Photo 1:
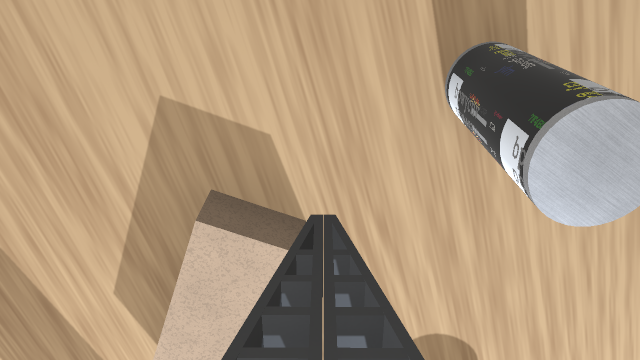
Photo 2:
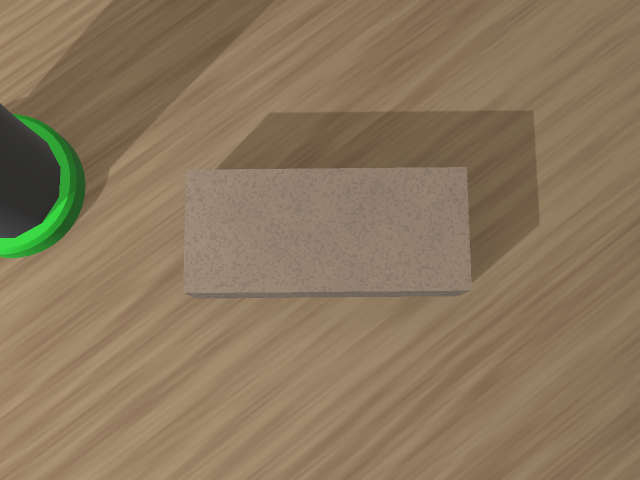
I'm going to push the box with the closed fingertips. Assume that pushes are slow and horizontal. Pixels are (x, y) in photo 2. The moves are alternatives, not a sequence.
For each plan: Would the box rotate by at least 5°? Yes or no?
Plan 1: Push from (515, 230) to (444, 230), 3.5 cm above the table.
No
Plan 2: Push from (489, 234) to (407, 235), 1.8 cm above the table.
No
